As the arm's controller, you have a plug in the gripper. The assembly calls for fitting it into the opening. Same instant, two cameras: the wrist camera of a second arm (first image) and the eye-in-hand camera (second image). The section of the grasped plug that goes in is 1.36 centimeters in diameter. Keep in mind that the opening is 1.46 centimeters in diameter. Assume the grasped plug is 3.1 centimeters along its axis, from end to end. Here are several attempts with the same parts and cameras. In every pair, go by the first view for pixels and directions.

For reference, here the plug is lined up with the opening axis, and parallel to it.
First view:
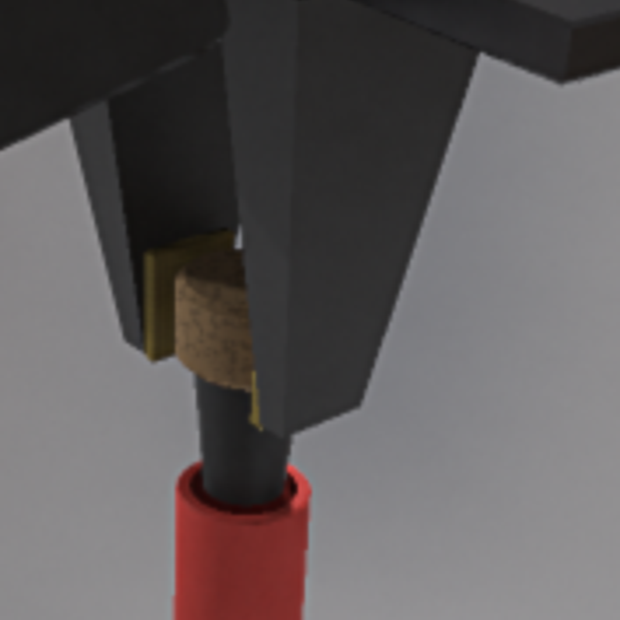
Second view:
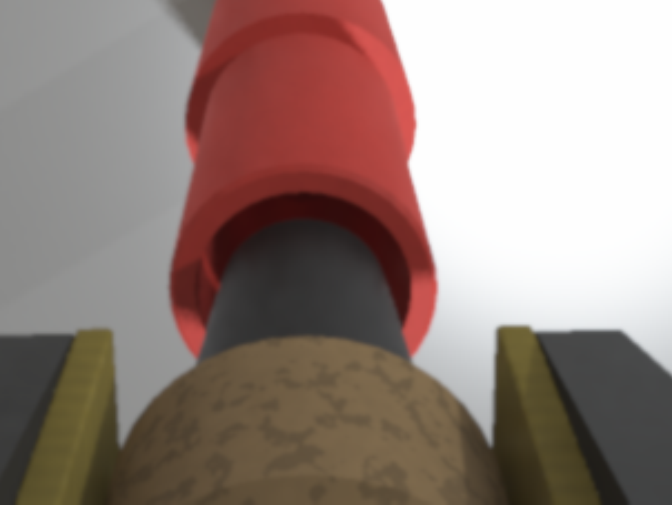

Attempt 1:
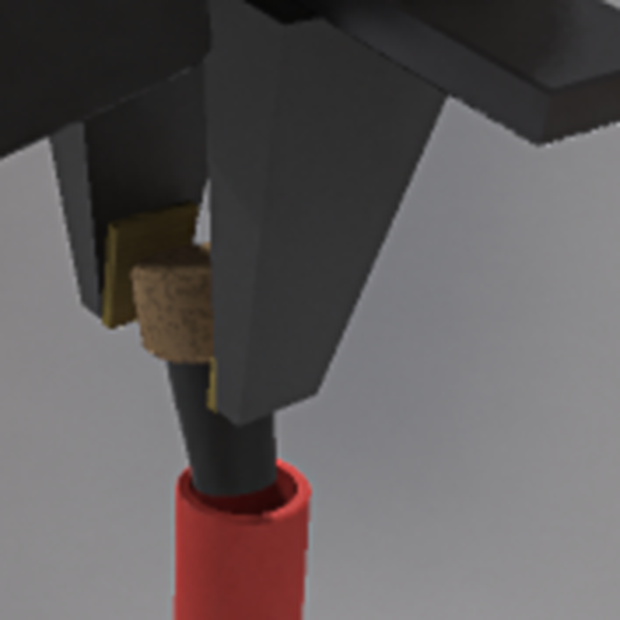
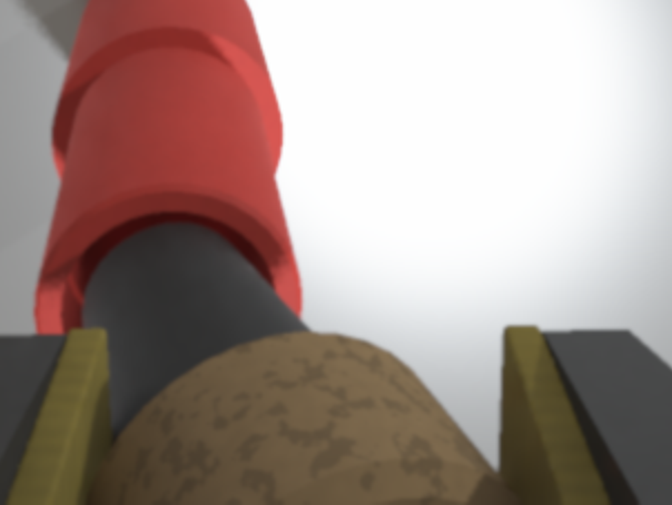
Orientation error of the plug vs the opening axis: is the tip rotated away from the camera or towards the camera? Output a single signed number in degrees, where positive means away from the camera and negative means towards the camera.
-12
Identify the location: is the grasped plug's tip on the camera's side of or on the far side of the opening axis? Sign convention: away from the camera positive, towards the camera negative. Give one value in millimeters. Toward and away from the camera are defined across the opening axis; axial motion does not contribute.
-1.2
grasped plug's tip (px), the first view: (235, 480)
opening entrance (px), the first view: (244, 485)

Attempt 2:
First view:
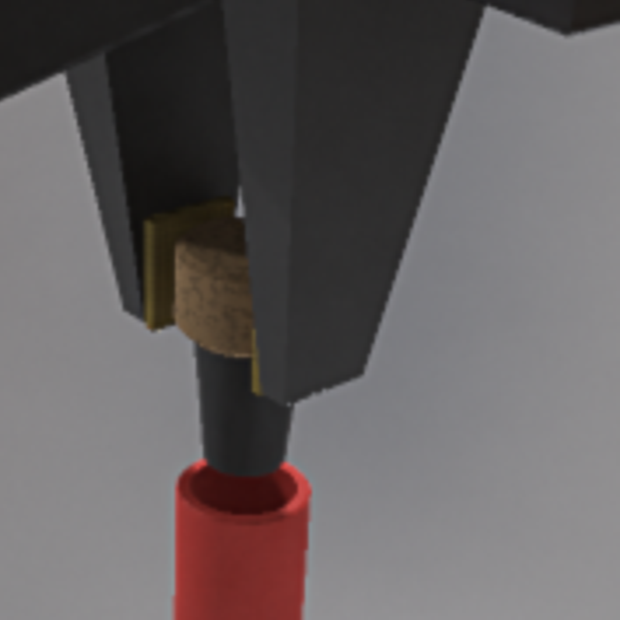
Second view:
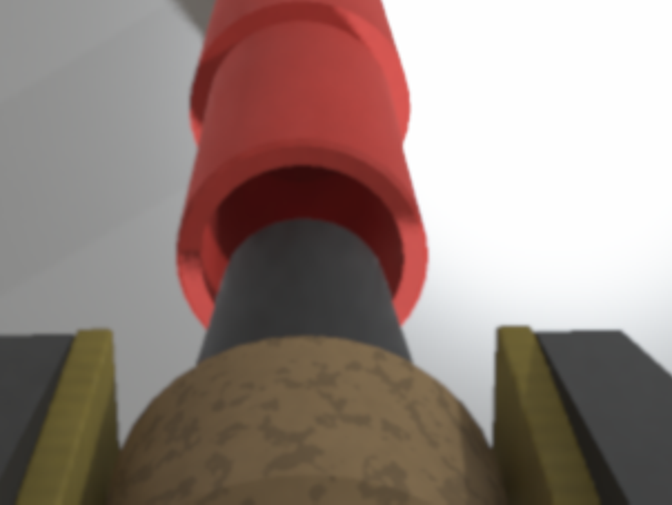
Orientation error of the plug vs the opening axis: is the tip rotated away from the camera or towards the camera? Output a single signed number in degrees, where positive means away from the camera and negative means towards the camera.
0
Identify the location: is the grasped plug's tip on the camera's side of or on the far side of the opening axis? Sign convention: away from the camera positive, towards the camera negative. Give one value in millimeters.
0.0
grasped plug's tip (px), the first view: (244, 454)
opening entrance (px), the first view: (244, 485)
